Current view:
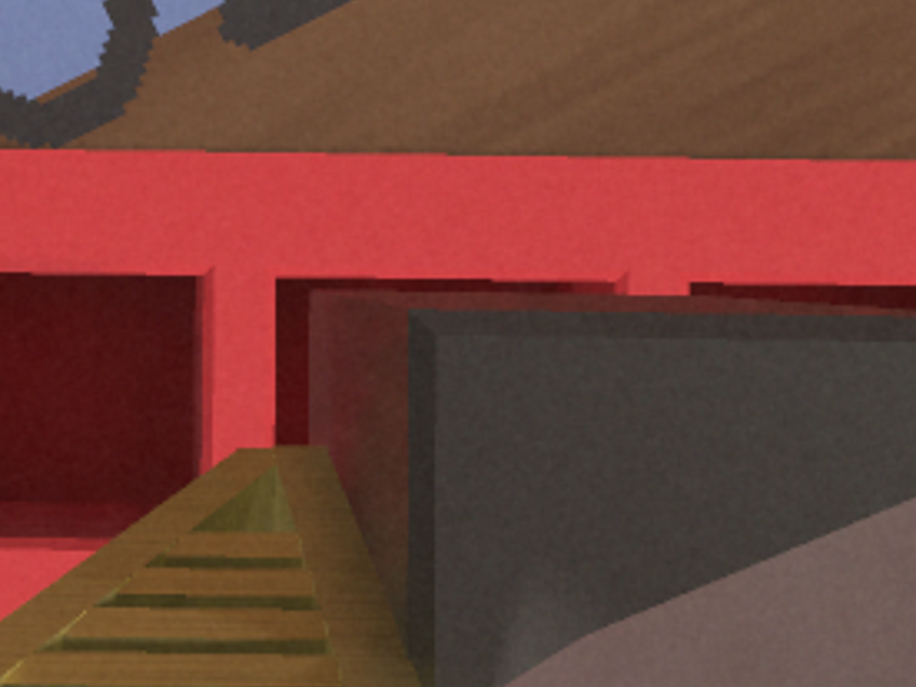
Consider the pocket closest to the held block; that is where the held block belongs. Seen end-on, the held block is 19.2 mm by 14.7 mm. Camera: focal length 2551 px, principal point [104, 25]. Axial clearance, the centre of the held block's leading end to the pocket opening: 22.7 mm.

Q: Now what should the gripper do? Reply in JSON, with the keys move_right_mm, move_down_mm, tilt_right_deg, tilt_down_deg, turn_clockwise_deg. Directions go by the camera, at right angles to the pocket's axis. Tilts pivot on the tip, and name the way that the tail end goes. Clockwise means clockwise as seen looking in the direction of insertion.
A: {"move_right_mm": 0.0, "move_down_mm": -0.1, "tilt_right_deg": 0, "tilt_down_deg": 0, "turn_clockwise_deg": 0}
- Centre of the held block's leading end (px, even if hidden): [502, 441]
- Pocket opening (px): [446, 411]
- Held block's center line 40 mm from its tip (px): [669, 526]
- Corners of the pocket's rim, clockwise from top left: [276, 276], [617, 281], [618, 548], [274, 542]
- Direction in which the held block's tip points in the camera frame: [0.01, 0.09, 1.00]
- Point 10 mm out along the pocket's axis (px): [468, 423]
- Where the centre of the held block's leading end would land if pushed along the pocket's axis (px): [446, 412]
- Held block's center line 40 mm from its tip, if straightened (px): [670, 528]
